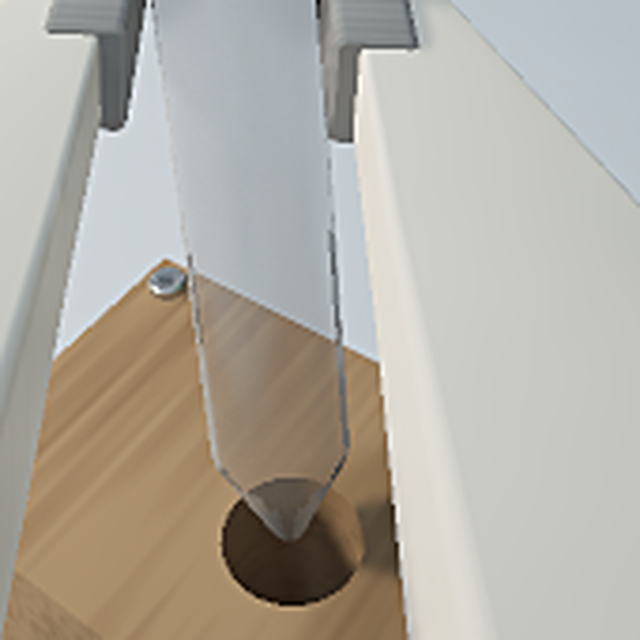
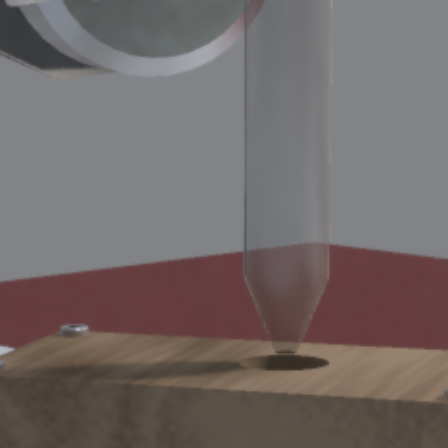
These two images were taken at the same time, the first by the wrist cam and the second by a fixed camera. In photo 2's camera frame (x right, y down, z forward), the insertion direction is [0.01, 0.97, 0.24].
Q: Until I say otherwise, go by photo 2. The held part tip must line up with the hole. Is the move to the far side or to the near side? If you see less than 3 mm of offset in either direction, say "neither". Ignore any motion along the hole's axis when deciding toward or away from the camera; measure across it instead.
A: neither
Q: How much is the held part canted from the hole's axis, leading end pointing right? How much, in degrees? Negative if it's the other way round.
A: 0
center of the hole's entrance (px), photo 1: [291, 538]
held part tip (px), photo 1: [288, 525]
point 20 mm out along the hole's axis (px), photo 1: [281, 433]
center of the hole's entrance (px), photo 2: [284, 362]
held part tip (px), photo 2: [286, 352]
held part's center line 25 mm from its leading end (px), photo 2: [286, 237]
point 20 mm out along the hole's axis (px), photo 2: [284, 270]
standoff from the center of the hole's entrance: 2.2 mm
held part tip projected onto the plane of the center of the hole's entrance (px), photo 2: [286, 362]
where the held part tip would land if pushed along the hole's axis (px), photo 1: [289, 536]
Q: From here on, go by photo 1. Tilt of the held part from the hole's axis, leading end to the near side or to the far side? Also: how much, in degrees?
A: 0°
